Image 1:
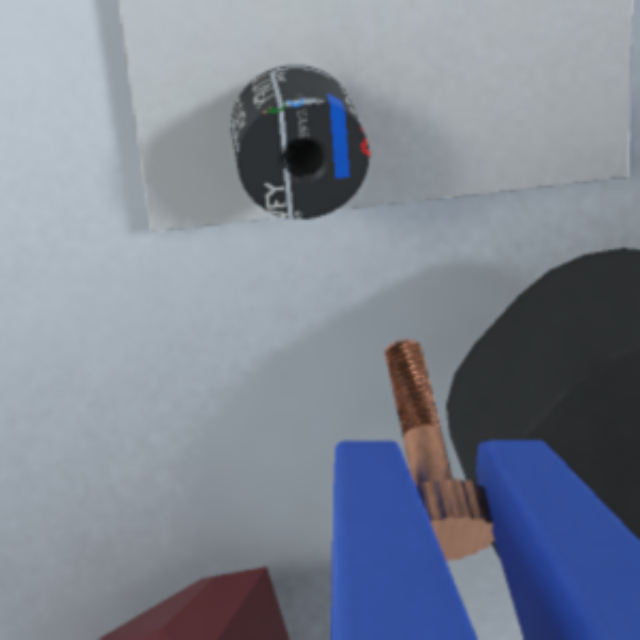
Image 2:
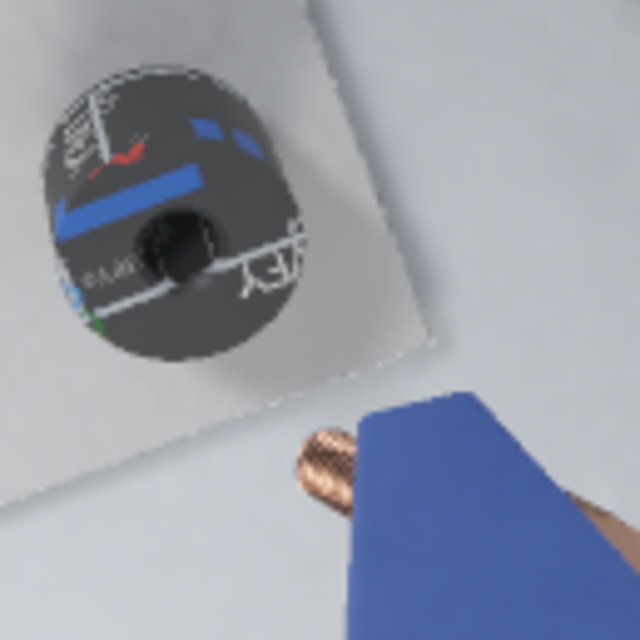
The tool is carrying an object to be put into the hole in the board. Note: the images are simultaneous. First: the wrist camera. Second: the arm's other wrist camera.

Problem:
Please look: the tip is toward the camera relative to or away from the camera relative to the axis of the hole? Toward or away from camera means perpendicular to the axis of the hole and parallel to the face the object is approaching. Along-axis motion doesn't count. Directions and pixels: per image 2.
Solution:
Toward
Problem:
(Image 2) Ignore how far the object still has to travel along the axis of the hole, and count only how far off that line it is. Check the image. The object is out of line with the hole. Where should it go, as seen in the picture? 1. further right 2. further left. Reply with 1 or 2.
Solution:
2
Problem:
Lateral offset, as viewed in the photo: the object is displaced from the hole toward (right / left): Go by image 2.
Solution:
Right
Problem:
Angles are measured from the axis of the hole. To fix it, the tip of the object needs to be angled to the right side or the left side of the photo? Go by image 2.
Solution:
It needs to be angled to the right side.
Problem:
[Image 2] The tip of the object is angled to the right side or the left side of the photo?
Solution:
It is angled to the left side.
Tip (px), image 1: (402, 349)
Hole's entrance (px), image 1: (303, 160)
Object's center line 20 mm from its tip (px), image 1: (444, 532)
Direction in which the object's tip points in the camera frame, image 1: [-0.07, -0.73, 0.68]
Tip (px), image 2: (323, 461)
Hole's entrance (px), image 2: (181, 250)
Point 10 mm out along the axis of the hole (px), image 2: (201, 317)
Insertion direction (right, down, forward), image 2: [-0.04, -0.31, 0.95]
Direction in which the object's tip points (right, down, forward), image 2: [-0.42, -0.13, 0.90]
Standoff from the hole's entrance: 39 mm
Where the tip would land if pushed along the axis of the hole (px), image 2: (216, 162)
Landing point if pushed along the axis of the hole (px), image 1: (345, 187)
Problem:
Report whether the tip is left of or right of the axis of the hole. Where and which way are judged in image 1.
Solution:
Right
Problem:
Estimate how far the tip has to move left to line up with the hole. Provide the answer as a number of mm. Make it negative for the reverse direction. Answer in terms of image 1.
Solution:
4
